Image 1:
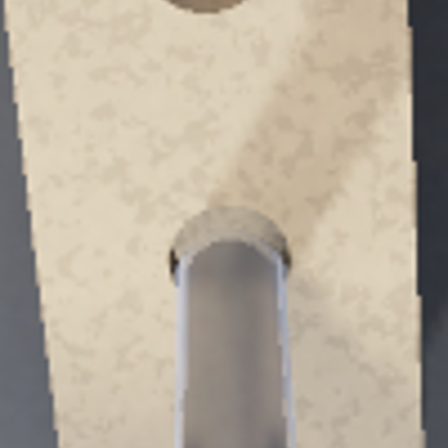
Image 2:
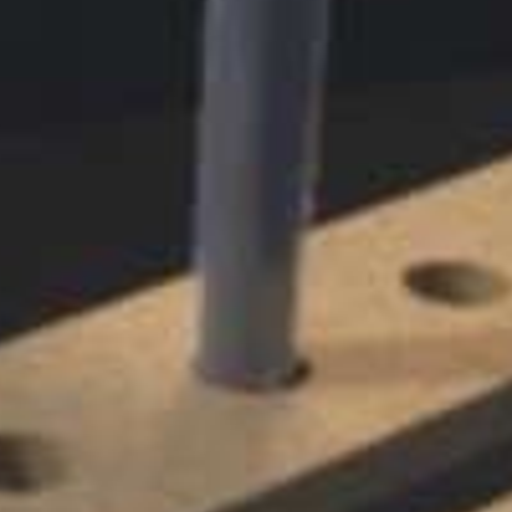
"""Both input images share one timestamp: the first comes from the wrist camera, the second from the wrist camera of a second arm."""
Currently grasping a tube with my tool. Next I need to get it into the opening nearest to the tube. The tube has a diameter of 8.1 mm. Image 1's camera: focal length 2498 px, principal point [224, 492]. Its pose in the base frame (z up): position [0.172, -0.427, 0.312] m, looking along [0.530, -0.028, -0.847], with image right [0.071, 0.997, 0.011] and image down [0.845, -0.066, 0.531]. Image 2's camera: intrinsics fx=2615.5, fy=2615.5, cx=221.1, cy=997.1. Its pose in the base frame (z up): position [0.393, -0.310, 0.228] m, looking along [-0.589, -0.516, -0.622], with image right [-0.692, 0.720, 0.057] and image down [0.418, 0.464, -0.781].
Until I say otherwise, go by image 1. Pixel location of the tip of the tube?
[230, 271]
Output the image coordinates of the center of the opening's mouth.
[229, 260]
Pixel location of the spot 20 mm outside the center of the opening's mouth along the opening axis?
[233, 392]
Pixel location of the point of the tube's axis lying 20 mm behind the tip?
[234, 404]
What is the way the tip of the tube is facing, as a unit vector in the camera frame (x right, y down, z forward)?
[-0.01, -0.53, 0.85]
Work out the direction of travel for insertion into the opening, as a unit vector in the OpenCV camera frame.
[-0.01, -0.53, 0.85]
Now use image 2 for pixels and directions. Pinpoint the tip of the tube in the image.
[243, 367]
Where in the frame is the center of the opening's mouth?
[251, 366]
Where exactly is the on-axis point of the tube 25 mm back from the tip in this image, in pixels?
[266, 28]
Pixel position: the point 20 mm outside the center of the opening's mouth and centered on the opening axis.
[269, 100]
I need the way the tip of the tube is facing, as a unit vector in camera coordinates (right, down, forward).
[-0.06, 0.78, 0.62]
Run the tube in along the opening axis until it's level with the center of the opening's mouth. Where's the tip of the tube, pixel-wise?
[243, 369]
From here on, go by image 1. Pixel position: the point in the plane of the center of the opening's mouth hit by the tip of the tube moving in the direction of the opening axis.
[230, 270]
